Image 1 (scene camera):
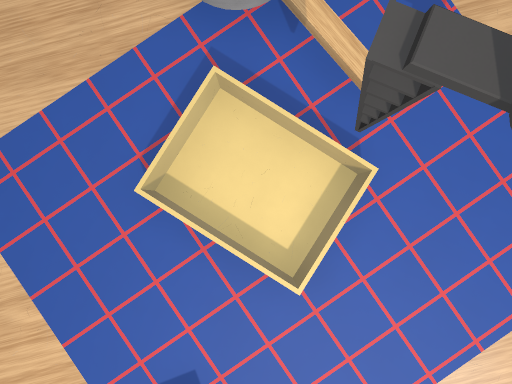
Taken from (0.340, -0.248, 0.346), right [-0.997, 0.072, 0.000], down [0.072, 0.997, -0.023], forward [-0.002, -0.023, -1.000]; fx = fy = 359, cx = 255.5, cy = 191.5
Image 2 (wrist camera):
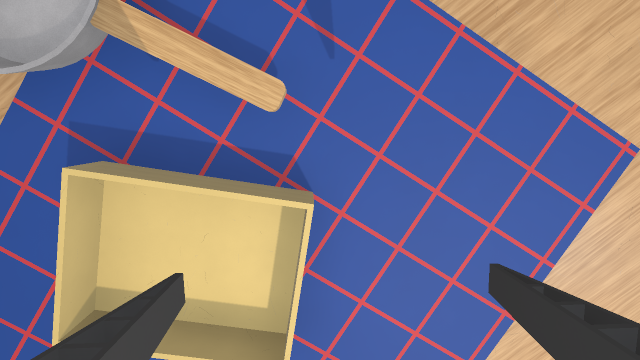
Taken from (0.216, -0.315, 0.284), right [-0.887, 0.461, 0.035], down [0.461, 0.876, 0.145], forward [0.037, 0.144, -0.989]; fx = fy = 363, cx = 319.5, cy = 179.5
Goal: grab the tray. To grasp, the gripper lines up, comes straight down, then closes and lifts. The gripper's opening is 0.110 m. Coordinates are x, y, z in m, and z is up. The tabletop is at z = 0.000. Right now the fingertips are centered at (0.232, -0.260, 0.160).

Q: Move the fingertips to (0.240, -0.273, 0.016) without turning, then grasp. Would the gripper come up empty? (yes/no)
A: yes

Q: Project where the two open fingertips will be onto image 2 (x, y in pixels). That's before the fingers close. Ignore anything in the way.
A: (230, 192) and (377, 189)

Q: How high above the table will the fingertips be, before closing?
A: 0.016 m
